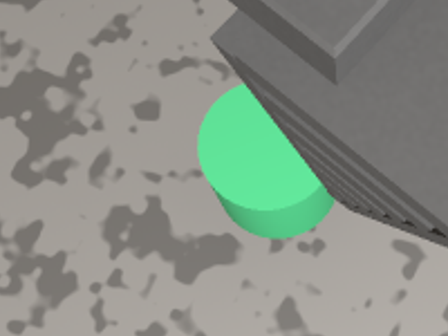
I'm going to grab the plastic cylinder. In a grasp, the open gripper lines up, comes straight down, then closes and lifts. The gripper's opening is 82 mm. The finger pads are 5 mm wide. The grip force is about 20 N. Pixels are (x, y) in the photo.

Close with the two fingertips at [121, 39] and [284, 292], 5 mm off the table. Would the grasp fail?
Yes.
